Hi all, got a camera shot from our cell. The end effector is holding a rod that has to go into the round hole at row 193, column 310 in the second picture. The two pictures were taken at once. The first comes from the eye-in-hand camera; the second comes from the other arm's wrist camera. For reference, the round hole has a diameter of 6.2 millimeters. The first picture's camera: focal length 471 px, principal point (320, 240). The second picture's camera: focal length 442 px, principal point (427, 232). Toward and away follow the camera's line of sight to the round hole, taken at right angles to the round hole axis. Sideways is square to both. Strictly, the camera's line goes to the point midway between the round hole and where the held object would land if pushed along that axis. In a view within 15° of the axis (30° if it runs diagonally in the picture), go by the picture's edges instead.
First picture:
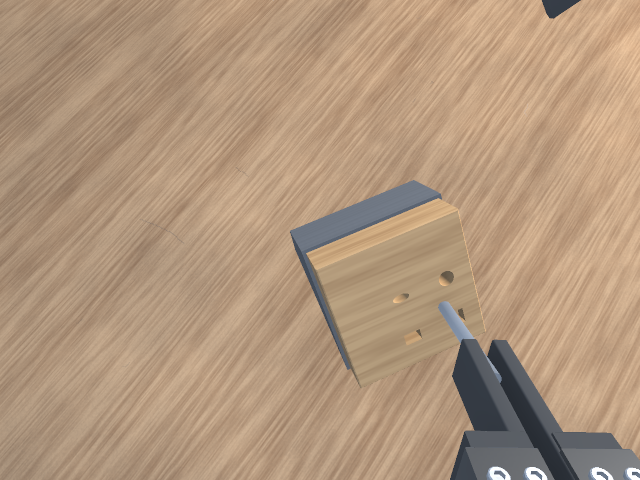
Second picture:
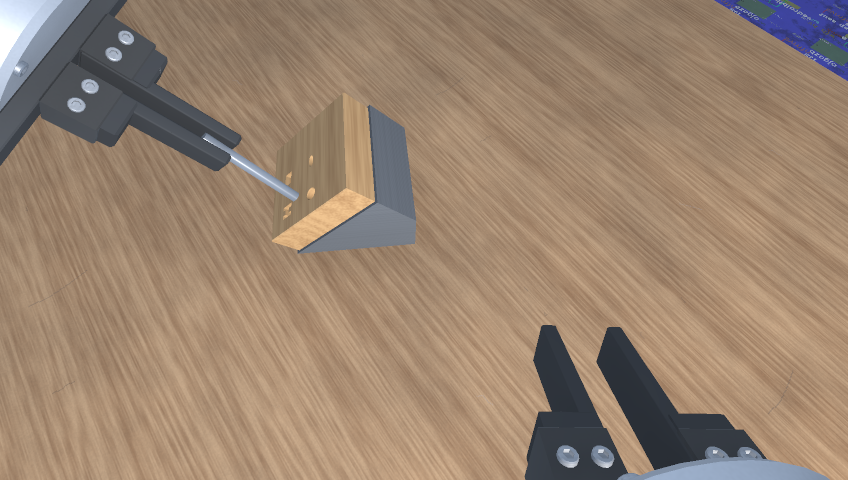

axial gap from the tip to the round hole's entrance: 0.6 mm
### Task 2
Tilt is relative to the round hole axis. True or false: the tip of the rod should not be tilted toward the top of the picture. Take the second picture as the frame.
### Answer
False
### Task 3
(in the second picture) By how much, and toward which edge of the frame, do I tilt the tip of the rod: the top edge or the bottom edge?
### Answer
9.9° toward the top edge
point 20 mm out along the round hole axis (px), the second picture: (271, 176)
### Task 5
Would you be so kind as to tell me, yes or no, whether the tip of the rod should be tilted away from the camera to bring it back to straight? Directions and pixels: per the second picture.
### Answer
Yes
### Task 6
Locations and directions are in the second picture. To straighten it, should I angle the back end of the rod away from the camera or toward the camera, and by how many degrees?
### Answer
Toward the camera, 2.7 degrees
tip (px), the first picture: (444, 306)
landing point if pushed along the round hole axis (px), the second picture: (296, 197)
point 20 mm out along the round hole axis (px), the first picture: (474, 302)
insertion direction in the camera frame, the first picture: [-0.23, -0.33, 0.91]
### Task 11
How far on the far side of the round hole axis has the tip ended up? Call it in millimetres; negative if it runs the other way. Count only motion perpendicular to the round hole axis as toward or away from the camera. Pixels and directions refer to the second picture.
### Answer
10.9
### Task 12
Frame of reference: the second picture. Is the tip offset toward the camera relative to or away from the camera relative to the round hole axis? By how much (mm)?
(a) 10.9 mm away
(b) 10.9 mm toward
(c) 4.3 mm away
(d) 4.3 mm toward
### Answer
a
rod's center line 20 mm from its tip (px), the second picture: (259, 173)
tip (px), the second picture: (295, 197)
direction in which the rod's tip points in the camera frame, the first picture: [-0.06, -0.32, 0.95]
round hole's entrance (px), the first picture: (446, 278)
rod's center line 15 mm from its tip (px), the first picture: (457, 325)
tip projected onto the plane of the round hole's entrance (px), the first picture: (443, 306)
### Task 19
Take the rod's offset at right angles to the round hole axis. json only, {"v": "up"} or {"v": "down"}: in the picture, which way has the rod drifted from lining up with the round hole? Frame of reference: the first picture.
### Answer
{"v": "down"}
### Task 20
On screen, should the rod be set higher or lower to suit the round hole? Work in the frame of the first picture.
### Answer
higher
